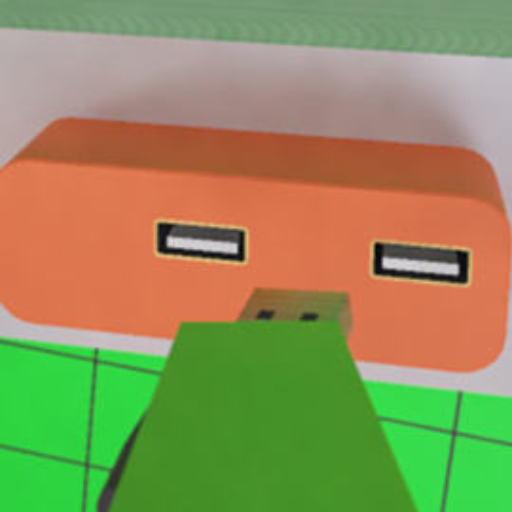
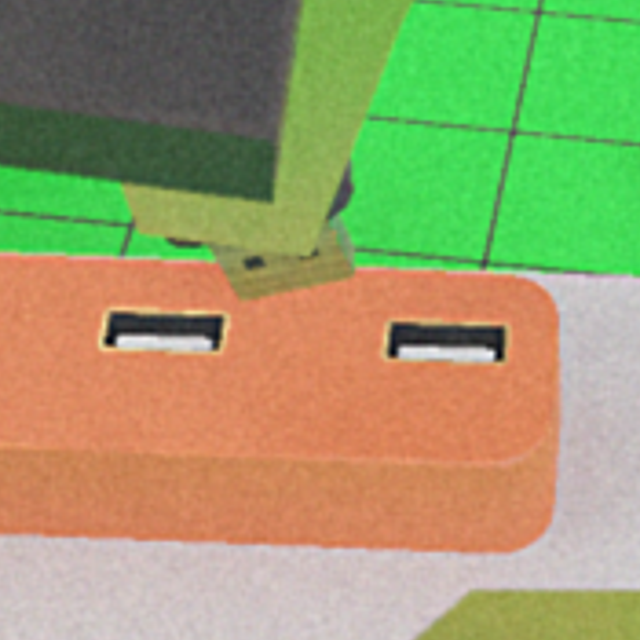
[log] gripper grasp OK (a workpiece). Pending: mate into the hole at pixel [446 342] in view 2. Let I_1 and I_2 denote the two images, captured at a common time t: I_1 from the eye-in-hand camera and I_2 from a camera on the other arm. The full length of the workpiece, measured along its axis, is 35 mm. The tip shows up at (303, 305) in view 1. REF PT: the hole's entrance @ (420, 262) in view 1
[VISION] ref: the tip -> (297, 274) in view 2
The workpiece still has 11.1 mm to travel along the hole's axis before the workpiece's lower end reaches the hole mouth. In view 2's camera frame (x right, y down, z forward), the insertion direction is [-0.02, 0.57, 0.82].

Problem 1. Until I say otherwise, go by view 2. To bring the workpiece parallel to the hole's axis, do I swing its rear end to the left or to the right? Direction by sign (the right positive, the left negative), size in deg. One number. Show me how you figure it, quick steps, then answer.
Tip at (297, 274)
10 mm back along its center line: (265, 211)
If it were straight, that would be at (284, 206)
The difference has a component of 19.8 px to the left
At about 10.65 px/mm, that's 19.8 / 10.65 = 1.9 mm
Its rear end leans asin(1.9 / 10) = 11° that way, so its tip points to the right
Final answer: 11
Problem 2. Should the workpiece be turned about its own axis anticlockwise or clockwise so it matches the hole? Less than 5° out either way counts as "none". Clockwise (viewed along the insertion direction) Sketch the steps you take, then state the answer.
Across its tip, its midline runs from (238, 286) to (355, 261)
Matched to the hole, that would run from (238, 278) to (355, 269)
So it's rolled about 10° anticlockwise
Final answer: Clockwise
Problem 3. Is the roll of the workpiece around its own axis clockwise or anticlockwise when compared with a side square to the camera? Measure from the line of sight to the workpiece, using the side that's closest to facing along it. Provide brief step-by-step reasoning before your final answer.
Across its tip, its midline runs from (238, 286) to (355, 261)
Square to the camera, that would run from (241, 300) to (351, 248)
So it's rolled about 18° clockwise
Final answer: Clockwise
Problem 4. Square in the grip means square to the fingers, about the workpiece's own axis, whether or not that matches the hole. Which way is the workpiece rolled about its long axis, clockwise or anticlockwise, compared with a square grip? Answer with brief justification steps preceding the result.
Across its tip, its midline runs from (238, 286) to (355, 261)
Square in the fingers, that would run from (238, 278) to (355, 270)
So it's rolled about 11° anticlockwise
Final answer: Anticlockwise
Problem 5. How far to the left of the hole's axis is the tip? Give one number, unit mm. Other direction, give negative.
13.9
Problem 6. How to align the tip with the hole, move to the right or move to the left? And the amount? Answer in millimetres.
13.9 mm right
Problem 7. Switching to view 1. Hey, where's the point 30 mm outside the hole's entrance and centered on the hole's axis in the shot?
(428, 419)
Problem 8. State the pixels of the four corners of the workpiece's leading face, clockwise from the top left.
(254, 286), (349, 290), (354, 325), (260, 319)
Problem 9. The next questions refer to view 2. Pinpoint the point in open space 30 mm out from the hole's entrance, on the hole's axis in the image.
(427, 139)
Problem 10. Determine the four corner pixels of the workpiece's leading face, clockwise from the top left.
(237, 269), (354, 244), (357, 279), (239, 304)
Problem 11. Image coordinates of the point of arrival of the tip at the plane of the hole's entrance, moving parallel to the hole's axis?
(309, 344)
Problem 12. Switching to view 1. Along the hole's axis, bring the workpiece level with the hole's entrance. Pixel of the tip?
(312, 259)
